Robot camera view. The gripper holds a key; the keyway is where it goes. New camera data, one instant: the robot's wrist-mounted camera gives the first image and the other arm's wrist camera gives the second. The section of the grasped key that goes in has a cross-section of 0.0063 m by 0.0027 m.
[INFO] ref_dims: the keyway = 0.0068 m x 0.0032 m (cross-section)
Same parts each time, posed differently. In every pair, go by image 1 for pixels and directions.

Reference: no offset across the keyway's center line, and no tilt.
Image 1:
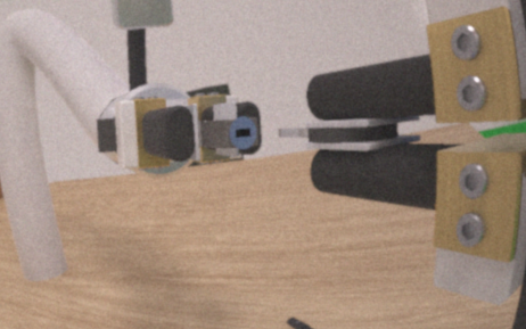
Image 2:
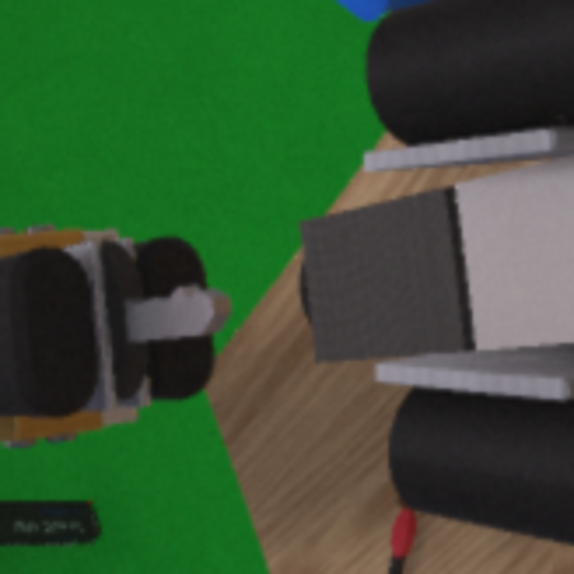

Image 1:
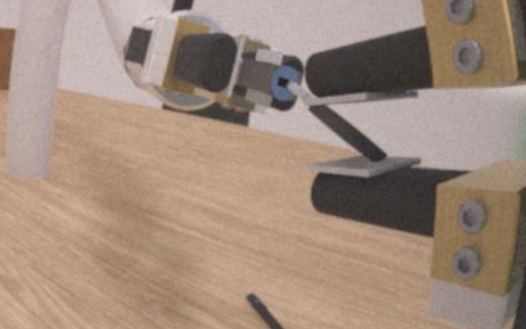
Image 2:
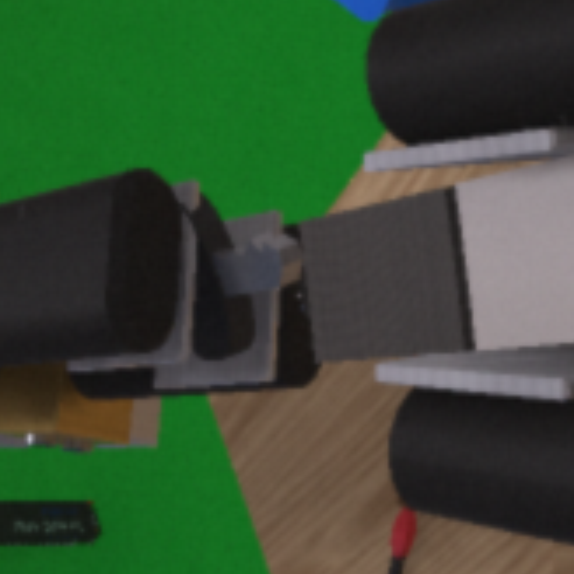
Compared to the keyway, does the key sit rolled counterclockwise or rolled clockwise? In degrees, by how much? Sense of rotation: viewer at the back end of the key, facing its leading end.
13° clockwise
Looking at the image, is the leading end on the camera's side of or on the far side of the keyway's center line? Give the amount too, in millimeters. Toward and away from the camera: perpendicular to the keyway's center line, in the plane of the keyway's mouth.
4.5 mm to the camera's side
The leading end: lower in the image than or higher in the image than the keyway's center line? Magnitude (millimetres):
0.1 mm higher
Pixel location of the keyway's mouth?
(285, 83)
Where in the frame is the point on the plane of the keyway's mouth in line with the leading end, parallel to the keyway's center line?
(275, 80)
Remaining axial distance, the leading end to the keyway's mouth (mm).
8.9 mm

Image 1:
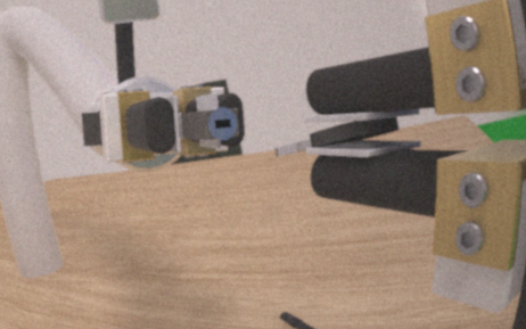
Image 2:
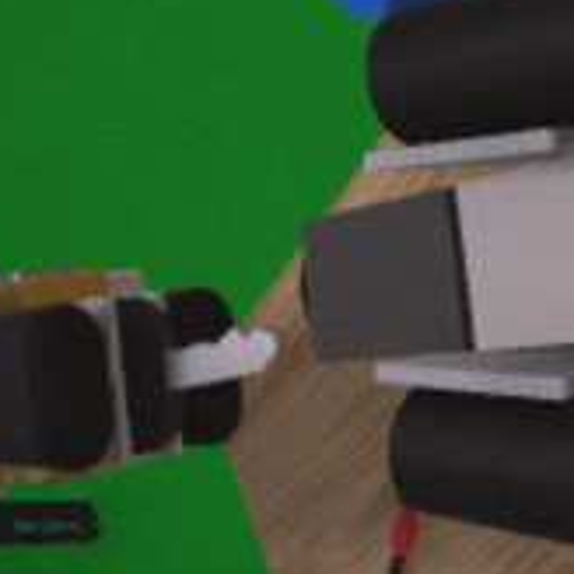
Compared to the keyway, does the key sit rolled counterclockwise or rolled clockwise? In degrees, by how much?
1° clockwise
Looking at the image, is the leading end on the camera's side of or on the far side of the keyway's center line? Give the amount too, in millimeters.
6.3 mm to the far side
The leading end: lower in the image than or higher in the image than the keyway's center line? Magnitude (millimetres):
9.6 mm lower
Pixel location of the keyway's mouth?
(222, 123)
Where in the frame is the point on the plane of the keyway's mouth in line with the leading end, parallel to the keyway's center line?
(236, 149)
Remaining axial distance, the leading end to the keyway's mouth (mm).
25.7 mm
